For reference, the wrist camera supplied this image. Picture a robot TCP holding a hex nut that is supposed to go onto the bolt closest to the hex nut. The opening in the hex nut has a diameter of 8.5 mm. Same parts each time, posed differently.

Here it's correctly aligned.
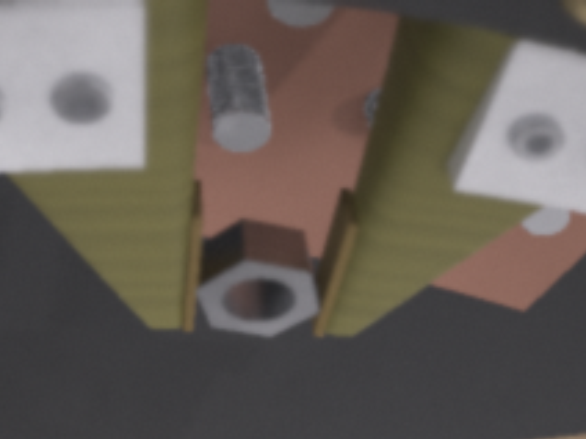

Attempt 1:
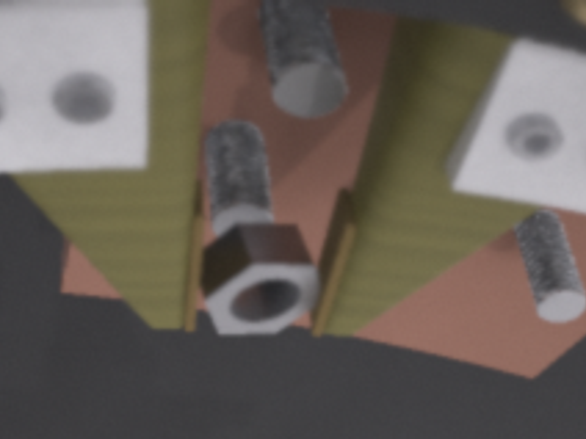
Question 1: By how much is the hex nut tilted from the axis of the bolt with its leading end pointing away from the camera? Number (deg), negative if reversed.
-2
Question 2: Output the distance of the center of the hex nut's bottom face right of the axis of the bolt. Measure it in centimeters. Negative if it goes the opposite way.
0.04
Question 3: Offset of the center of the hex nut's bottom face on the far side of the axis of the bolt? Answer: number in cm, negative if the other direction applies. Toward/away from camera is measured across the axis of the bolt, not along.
-0.18
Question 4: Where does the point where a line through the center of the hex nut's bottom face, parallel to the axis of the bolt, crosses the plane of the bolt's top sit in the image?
(245, 215)

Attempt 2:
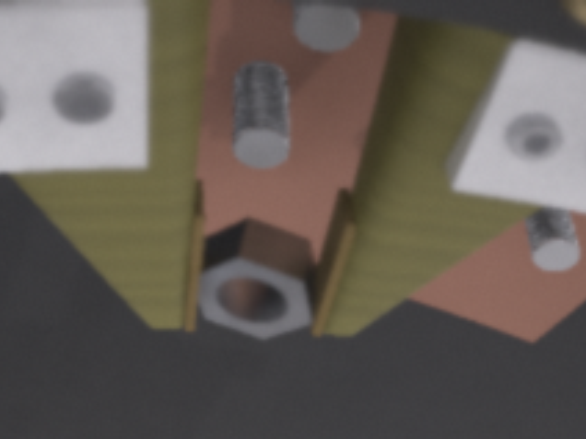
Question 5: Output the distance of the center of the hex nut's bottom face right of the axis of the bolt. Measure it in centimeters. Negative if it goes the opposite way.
0.02
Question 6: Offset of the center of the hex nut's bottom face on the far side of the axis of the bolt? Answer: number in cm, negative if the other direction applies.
-0.32
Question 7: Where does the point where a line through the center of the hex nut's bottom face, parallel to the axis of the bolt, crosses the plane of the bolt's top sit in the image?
(262, 132)

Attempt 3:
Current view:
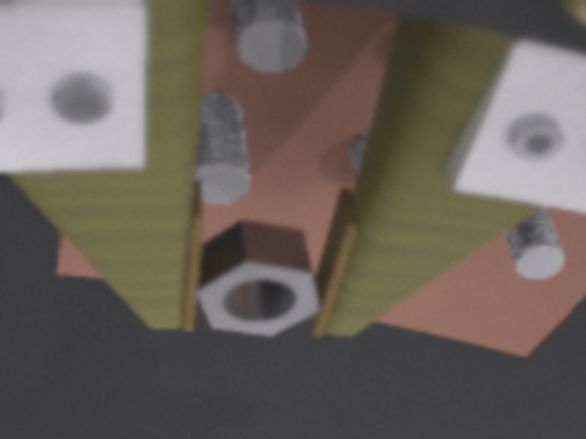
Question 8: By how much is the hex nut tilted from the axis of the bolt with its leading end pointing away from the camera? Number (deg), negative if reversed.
-4
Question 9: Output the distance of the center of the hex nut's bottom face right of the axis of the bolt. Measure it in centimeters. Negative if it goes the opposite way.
0.33
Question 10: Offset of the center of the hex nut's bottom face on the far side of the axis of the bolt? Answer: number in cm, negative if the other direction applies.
-0.14
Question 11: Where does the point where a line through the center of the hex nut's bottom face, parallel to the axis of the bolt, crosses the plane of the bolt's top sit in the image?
(245, 175)

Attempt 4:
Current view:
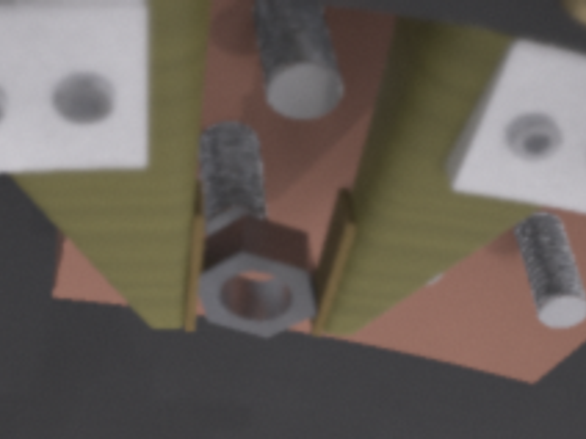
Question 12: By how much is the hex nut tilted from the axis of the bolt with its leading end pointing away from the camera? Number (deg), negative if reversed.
5
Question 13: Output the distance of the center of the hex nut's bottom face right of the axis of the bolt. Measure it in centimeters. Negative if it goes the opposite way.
0.23
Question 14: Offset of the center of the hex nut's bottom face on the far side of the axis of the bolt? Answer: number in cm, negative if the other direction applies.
0.04
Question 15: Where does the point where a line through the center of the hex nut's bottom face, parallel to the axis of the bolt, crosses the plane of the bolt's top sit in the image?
(256, 231)

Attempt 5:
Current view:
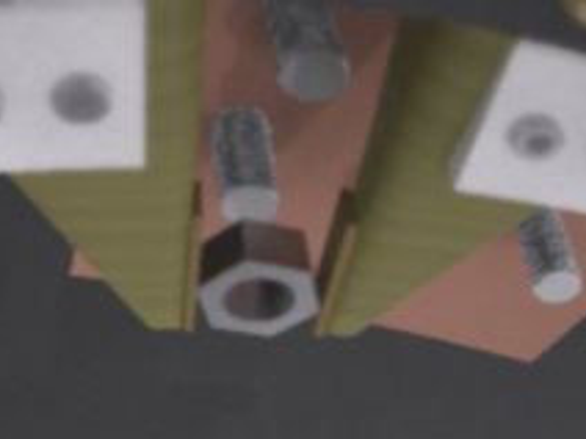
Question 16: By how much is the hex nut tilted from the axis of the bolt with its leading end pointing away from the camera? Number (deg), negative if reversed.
0
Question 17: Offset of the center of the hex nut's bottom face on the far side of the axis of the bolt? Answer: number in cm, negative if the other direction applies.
-0.33
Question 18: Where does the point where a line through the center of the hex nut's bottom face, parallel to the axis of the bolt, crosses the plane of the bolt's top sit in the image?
(248, 188)

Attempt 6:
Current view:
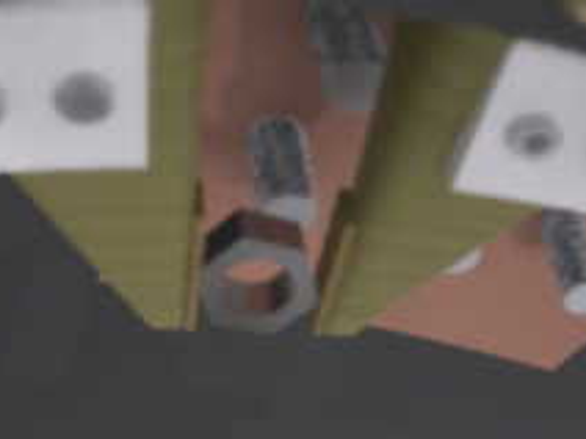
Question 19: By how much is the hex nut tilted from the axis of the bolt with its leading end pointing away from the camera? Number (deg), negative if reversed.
14
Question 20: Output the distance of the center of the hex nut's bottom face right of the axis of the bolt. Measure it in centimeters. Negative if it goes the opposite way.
-0.49
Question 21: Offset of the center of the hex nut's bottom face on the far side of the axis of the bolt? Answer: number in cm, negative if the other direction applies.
-0.32
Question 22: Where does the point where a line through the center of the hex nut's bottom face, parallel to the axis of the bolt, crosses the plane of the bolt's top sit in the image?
(247, 202)
